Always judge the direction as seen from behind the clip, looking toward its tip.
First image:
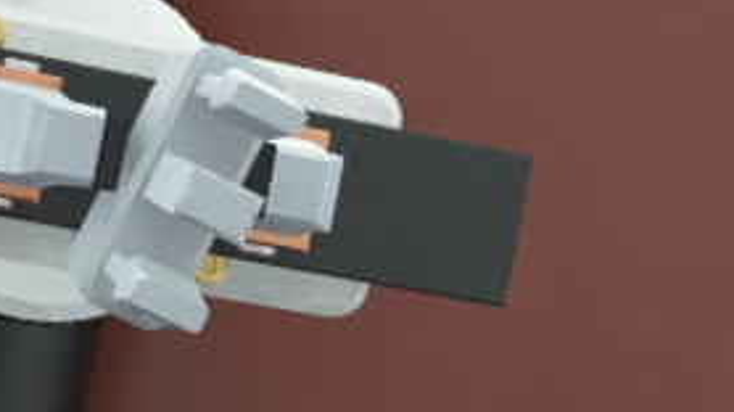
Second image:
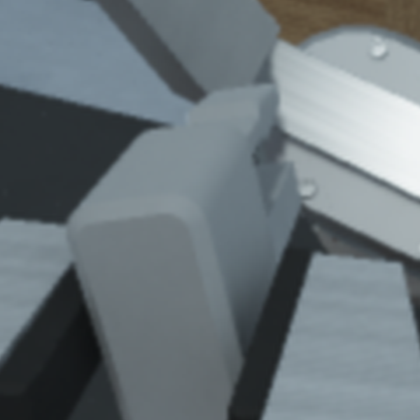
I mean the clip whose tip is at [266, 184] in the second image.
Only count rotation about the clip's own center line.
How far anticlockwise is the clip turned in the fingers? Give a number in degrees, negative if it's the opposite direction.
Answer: 15.5
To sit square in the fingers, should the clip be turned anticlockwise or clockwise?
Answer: Clockwise
